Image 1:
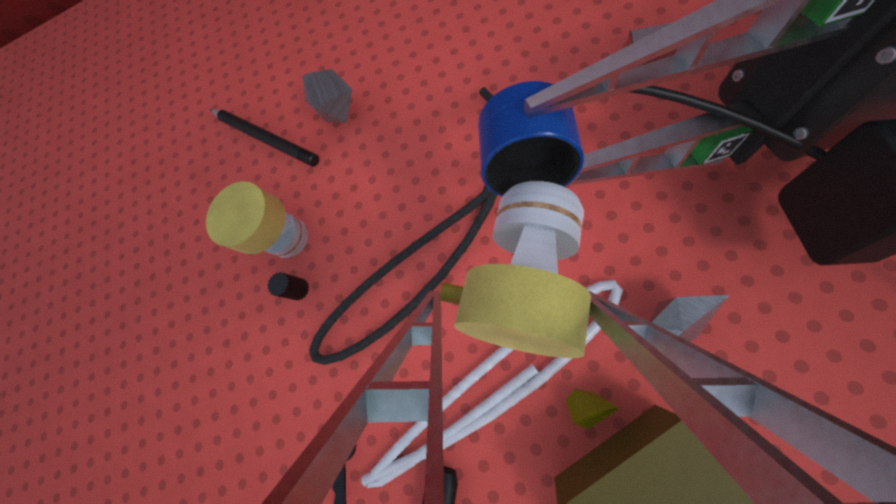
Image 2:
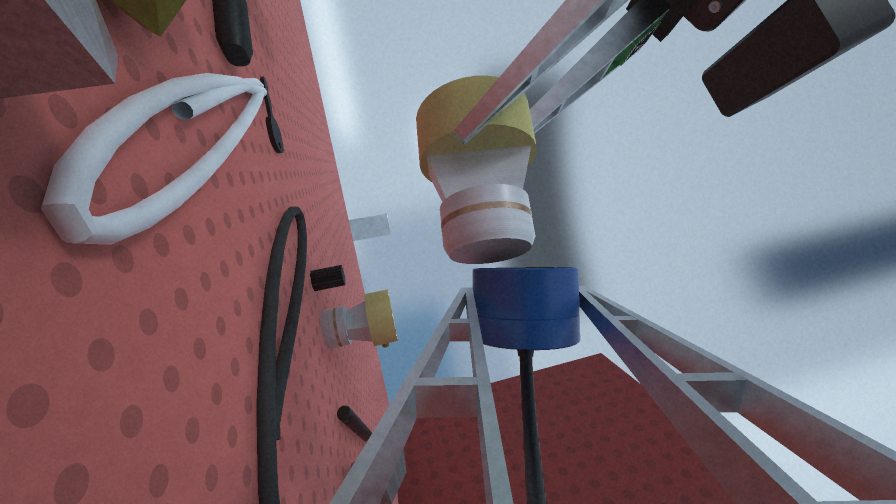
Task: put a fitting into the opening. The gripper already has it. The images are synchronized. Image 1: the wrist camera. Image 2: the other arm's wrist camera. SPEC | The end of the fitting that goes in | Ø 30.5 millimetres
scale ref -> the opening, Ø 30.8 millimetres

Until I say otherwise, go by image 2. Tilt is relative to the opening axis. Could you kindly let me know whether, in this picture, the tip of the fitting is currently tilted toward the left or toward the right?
The tip is tilted toward the right.
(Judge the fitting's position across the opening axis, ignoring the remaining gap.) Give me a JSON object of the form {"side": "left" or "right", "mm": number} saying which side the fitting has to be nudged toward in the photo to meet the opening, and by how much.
{"side": "right", "mm": 11.0}
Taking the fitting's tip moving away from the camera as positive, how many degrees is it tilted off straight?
-14°
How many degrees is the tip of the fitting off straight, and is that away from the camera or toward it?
14°, toward the camera
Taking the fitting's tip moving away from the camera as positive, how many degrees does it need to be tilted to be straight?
14°
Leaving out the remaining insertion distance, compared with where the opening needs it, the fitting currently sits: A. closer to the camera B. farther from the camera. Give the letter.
A
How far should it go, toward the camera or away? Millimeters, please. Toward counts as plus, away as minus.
-6.7 mm
